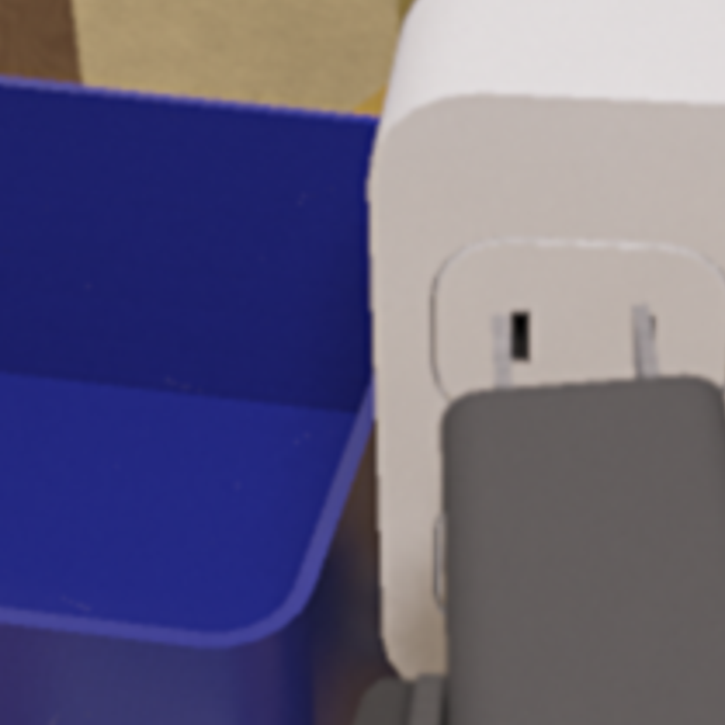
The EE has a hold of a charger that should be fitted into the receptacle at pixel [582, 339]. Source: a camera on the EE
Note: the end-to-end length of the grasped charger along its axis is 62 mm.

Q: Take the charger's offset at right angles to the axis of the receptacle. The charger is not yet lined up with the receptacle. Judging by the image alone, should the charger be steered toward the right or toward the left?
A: Toward the right
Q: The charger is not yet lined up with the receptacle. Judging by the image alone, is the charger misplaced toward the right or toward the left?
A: Toward the left
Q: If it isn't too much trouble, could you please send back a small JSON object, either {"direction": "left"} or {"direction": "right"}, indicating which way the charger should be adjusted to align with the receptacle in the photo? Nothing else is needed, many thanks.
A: {"direction": "right"}
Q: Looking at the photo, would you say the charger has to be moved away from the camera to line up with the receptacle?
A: Yes
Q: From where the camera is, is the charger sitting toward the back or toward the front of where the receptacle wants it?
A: front
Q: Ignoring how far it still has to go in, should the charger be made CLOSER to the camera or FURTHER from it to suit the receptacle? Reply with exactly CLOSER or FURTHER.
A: FURTHER
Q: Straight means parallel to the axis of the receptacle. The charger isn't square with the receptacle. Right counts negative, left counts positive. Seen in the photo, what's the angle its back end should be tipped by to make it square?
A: 6.7°
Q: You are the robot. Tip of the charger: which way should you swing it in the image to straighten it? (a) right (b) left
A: a
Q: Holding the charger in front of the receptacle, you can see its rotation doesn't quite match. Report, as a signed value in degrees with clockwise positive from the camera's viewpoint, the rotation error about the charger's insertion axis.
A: -2.9 degrees
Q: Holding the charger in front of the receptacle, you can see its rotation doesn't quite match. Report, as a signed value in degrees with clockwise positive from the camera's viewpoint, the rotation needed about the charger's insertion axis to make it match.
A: +2.9 degrees
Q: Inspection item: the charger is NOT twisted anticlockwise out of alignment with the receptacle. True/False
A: False
